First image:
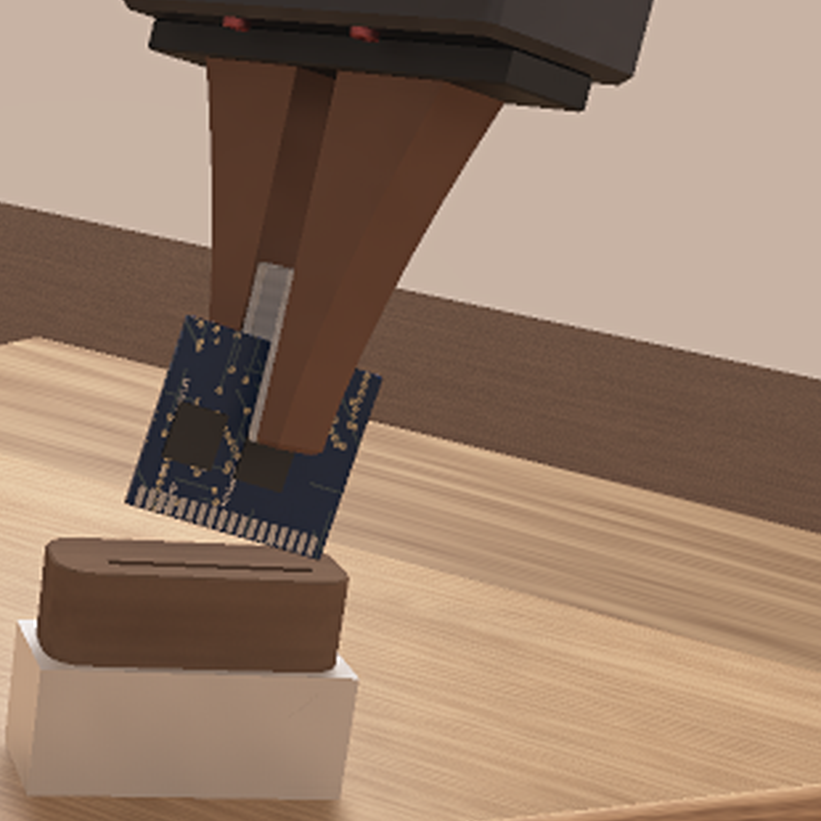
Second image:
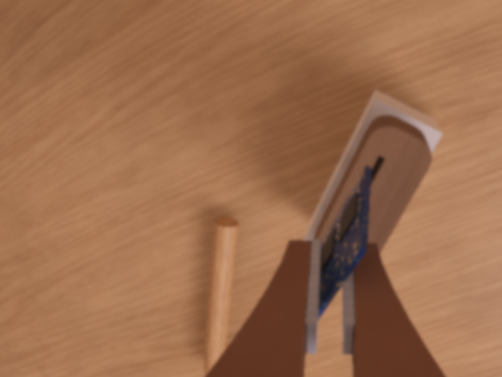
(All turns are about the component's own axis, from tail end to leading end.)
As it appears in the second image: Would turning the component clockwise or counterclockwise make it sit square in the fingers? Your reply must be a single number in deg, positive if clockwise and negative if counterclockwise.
-23

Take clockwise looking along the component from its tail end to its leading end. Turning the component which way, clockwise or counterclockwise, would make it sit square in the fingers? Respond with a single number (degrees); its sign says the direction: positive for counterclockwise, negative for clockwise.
23

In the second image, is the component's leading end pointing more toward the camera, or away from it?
away
